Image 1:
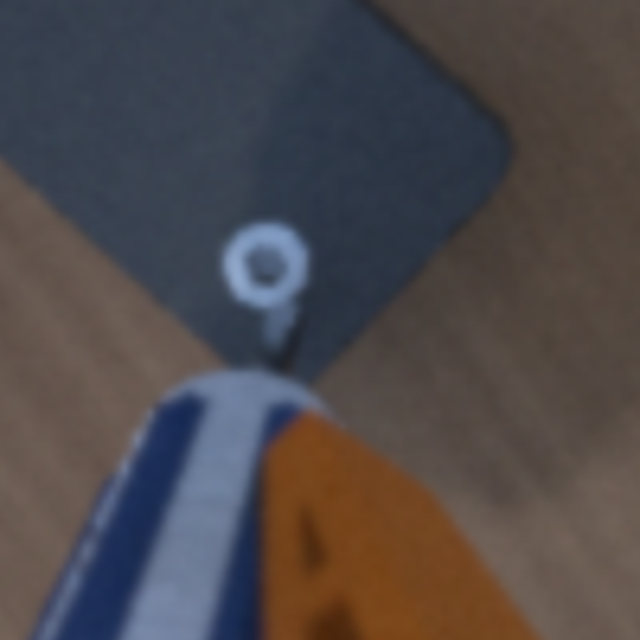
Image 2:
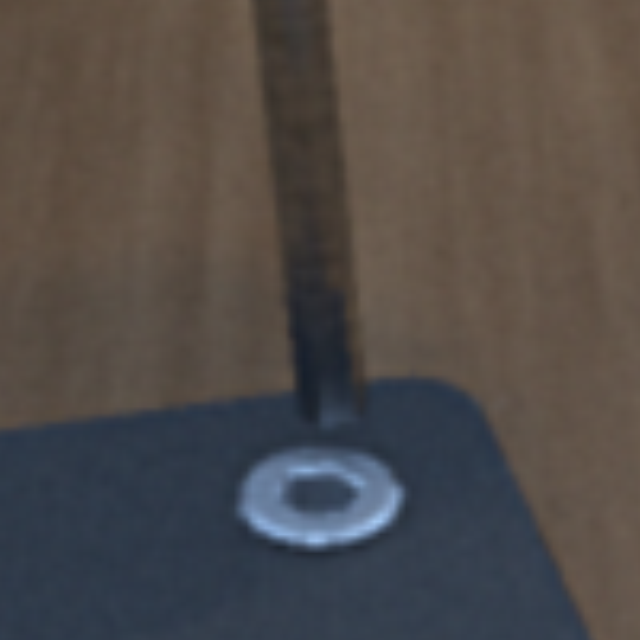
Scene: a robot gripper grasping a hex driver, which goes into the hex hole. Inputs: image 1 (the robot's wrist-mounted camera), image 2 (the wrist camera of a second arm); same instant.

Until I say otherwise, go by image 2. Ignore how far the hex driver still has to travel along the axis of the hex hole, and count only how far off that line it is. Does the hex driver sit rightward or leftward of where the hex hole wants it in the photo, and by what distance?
Rightward, 1.1 mm
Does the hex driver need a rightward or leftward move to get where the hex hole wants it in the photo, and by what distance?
Leftward, 1.1 mm
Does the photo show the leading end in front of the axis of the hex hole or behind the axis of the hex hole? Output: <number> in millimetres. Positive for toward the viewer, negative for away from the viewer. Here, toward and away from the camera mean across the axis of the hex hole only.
-6.3
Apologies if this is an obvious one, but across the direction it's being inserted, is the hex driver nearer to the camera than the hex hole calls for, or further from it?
further
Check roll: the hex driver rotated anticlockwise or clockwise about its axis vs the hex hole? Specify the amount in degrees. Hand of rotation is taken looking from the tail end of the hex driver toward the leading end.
Unclear from this view: probably between 27.0° clockwise and 8.0° anticlockwise. A closer look or another angle would help.
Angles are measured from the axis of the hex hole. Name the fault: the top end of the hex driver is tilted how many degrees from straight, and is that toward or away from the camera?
7.1 degrees away from the camera
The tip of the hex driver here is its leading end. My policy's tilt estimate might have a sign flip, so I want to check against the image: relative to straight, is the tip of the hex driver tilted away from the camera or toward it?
The tip is tilted toward the camera.
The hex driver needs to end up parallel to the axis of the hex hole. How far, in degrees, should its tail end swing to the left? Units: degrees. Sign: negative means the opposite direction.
-4.4
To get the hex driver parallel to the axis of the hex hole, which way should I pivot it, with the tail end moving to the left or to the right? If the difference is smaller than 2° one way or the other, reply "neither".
right
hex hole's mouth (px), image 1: [265, 267]
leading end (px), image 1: [285, 317]
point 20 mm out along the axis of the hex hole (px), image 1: [223, 306]
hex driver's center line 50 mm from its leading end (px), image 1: [239, 483]
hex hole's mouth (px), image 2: [319, 490]
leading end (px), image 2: [333, 413]
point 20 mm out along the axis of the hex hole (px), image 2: [312, 224]
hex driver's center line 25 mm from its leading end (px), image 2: [296, 58]
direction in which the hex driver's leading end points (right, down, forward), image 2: [0.09, 0.86, 0.50]
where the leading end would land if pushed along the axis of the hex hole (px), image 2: [334, 435]
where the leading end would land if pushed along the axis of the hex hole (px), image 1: [288, 313]
